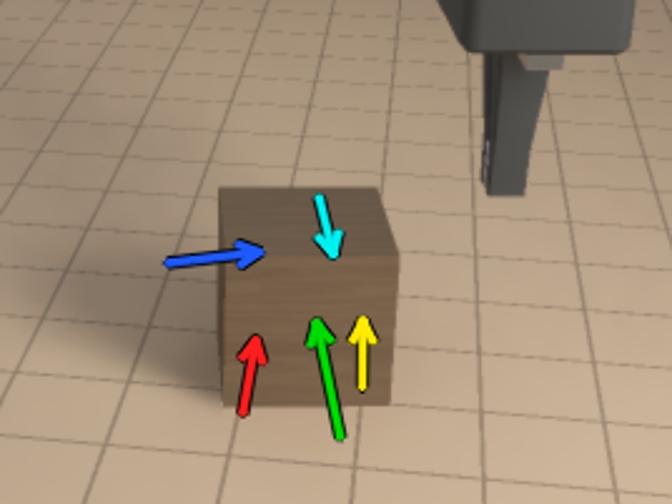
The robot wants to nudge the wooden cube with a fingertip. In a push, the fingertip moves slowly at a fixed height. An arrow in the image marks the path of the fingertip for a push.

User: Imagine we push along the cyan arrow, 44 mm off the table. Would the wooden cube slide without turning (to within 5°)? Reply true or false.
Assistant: false
